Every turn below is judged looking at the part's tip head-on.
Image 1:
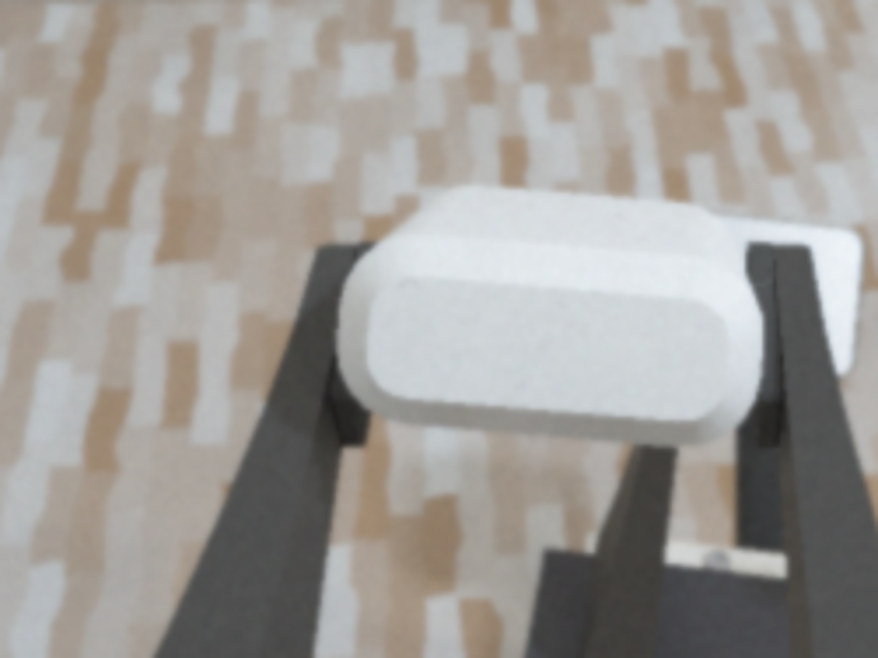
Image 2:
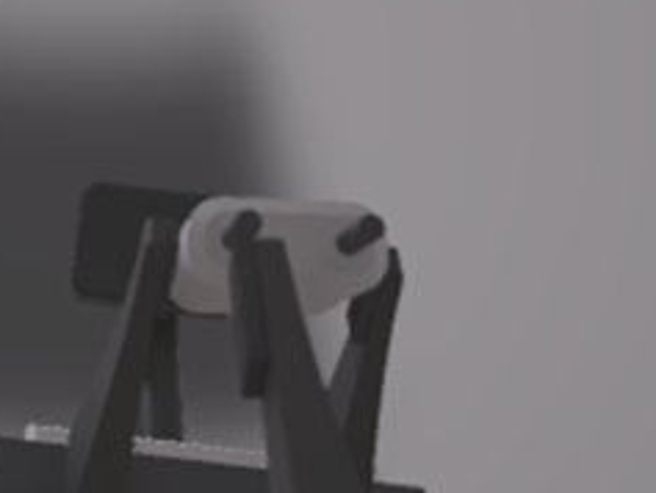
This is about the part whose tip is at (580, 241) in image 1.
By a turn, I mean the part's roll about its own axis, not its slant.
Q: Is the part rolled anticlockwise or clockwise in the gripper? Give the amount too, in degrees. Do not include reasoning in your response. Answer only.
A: 5° anticlockwise
